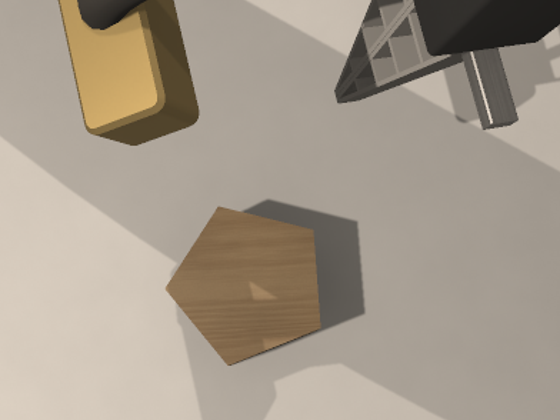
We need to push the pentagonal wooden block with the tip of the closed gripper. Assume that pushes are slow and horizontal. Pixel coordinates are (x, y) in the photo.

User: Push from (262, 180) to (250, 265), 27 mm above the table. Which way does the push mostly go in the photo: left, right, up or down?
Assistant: down

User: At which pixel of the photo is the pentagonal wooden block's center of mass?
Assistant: (250, 286)

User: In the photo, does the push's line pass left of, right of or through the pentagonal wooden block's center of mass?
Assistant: Through it

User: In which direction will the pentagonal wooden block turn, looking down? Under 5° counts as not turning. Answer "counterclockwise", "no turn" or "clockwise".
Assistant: no turn
